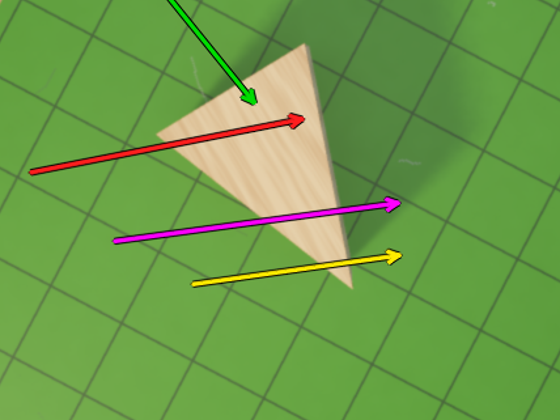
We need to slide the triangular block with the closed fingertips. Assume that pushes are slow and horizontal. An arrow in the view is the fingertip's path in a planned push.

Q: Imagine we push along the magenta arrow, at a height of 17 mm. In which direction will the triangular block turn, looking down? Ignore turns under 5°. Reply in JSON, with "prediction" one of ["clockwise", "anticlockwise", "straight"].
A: {"prediction": "anticlockwise"}
